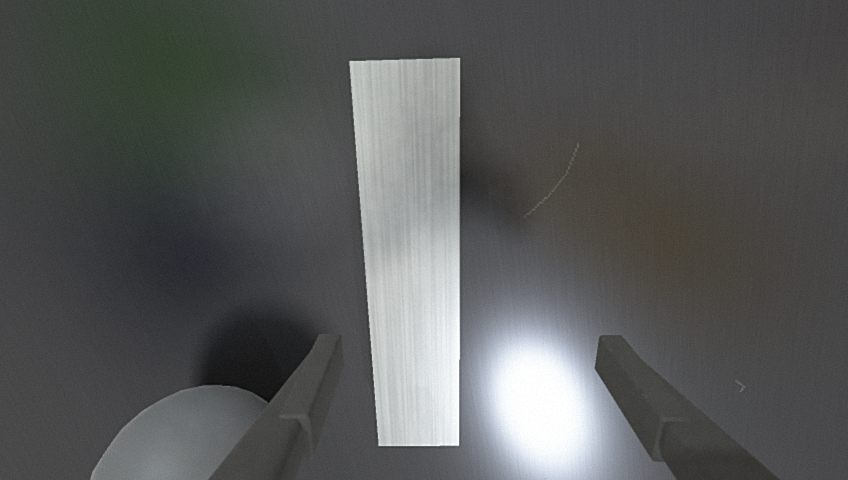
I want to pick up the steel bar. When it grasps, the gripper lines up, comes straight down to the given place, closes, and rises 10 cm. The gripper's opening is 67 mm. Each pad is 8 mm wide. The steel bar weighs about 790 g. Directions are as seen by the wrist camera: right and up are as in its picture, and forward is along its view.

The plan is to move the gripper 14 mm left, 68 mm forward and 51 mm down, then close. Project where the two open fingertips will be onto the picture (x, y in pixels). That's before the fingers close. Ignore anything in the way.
(341, 425) and (496, 426)

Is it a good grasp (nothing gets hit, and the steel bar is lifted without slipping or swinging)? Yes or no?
No

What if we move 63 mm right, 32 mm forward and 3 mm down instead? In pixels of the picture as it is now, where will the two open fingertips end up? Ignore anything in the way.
(542, 333) and (739, 334)

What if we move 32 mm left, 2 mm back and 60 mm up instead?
(218, 123) and (474, 121)
